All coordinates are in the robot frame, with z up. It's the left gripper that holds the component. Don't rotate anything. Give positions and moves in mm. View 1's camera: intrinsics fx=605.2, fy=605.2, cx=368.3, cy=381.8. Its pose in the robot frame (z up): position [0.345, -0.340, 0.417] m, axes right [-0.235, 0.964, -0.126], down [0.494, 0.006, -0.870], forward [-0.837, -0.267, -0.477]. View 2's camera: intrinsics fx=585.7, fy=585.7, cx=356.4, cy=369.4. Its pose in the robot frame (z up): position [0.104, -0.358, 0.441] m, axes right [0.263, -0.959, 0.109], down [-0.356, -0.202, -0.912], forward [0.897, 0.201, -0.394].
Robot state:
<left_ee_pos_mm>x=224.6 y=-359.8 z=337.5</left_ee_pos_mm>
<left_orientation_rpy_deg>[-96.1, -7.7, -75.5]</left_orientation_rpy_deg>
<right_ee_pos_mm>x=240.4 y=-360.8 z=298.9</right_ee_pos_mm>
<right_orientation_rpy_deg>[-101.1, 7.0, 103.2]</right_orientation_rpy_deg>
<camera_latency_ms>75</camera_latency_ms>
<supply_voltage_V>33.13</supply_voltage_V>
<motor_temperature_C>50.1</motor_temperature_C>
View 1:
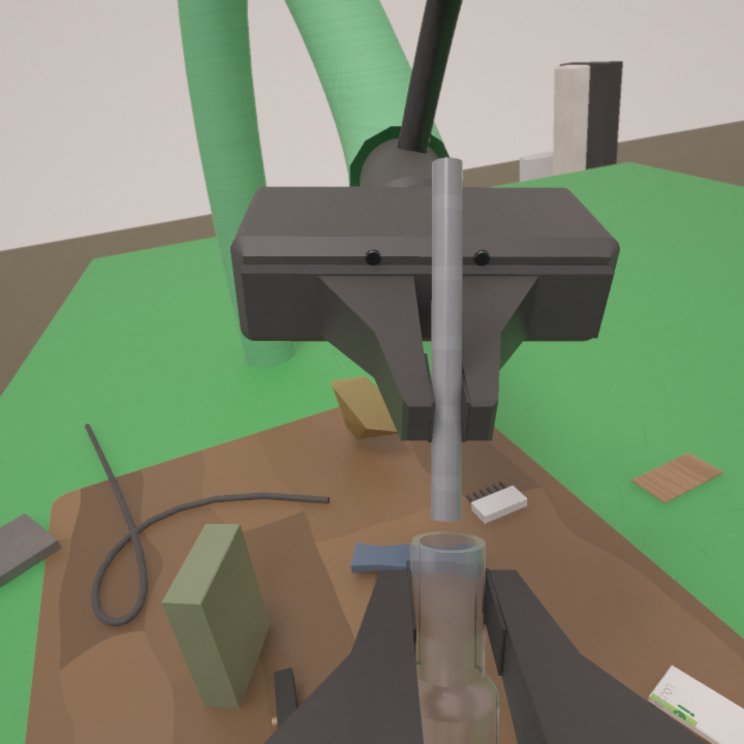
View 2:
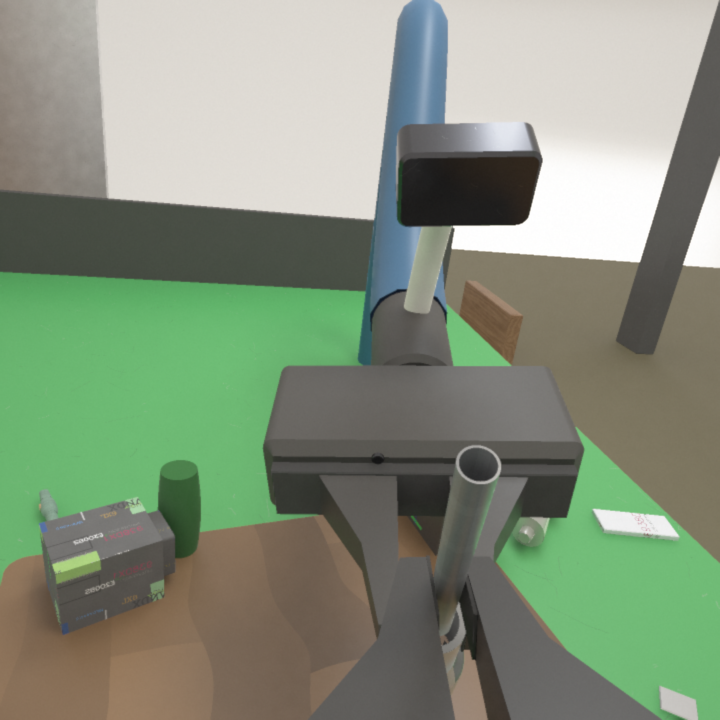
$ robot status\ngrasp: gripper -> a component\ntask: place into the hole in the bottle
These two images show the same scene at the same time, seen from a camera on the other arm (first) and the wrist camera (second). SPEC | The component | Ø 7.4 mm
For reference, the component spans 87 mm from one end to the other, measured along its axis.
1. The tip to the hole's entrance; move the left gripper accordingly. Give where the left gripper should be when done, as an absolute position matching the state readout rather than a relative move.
x=228.8 y=-359.1 z=333.7
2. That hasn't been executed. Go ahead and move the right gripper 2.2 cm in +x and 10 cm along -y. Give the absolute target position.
x=262.4 y=-460.8 z=298.9
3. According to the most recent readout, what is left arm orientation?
[-96.1, -7.7, -75.5]
